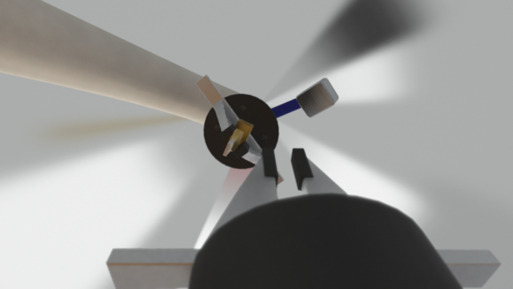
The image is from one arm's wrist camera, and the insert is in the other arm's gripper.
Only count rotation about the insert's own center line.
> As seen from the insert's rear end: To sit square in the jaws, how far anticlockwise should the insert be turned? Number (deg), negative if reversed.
29

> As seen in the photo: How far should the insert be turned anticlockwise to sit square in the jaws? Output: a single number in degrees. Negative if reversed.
-29

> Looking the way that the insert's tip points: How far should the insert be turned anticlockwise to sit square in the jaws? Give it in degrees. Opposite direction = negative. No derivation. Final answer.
29

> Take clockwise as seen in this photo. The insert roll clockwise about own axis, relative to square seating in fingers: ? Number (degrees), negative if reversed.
-29
